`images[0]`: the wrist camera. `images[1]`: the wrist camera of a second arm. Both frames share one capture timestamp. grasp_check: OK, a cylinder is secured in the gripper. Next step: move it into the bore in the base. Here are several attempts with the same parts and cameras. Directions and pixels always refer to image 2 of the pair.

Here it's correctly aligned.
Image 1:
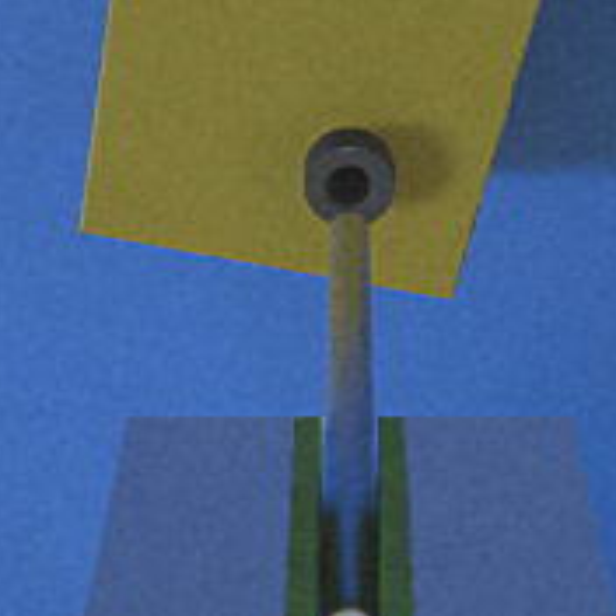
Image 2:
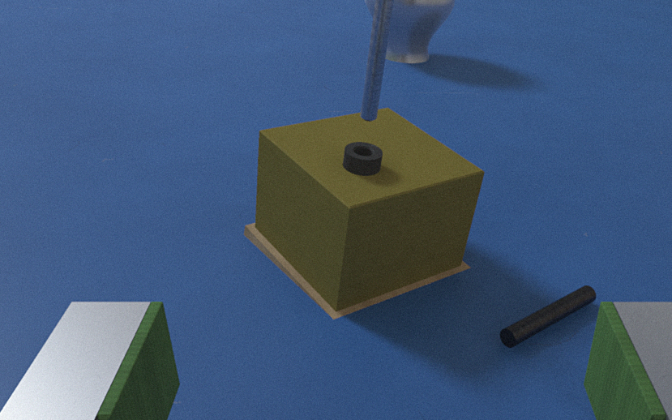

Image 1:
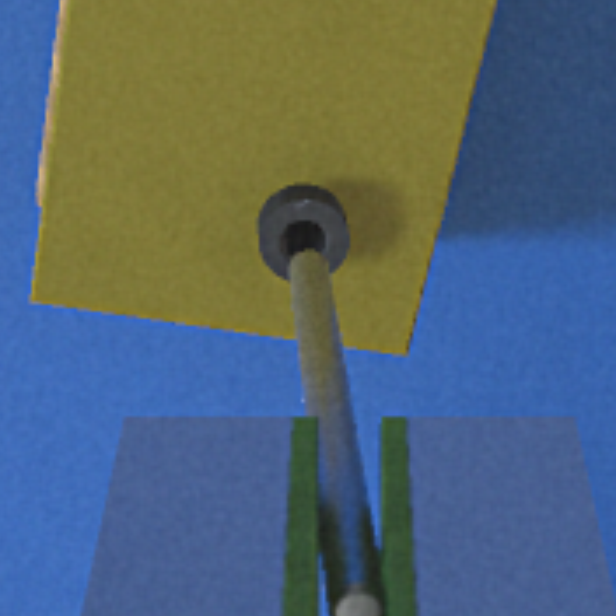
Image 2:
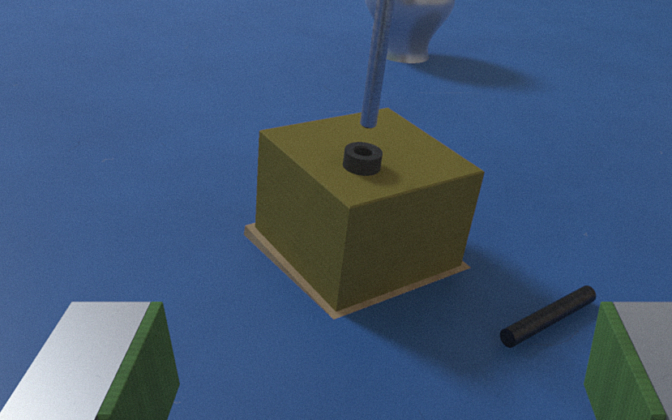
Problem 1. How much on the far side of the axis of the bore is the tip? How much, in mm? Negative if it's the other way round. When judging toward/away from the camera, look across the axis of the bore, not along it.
0.2
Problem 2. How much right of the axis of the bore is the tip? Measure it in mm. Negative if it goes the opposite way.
0.2
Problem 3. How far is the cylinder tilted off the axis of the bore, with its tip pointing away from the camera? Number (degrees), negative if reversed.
0
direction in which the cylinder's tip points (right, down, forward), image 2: [-0.14, 0.82, 0.56]
